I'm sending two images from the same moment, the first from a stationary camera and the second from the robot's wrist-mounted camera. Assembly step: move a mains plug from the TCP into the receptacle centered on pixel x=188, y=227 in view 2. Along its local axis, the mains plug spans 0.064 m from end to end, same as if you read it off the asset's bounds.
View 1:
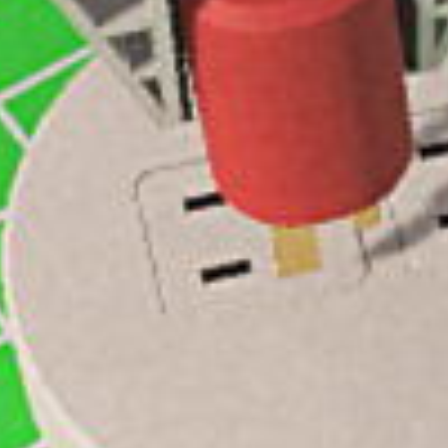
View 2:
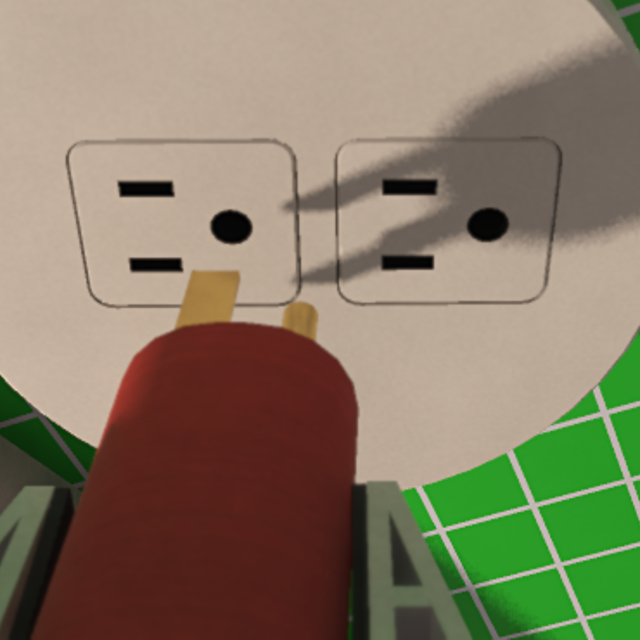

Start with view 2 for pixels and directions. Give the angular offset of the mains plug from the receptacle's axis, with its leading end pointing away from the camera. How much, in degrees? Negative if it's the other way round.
2

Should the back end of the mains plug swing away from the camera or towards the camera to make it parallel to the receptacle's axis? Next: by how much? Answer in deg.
Away, 2°
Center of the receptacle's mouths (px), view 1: [251, 228]

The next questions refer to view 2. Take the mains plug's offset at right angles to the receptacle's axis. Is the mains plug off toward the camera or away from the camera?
away from the camera

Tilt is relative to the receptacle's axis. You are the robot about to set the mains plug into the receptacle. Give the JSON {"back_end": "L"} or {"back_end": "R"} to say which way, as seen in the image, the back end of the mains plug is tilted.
{"back_end": "L"}

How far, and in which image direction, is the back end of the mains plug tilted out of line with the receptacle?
3° to the left
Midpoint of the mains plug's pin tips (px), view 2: [257, 313]
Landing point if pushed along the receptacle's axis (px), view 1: [328, 259]
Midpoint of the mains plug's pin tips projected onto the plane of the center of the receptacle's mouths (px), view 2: [262, 275]
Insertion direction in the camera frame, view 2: [-0.03, -0.53, 0.85]

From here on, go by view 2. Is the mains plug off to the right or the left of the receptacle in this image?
The right

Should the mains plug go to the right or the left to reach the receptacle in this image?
The left
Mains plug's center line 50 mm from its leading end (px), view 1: [287, 9]
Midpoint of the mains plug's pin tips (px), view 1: [325, 227]
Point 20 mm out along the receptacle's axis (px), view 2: [167, 321]
